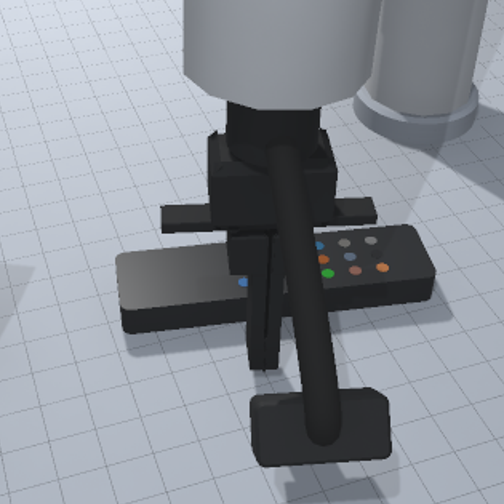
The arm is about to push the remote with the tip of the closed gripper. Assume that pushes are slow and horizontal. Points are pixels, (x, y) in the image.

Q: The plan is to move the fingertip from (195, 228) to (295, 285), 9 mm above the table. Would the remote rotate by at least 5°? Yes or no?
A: No
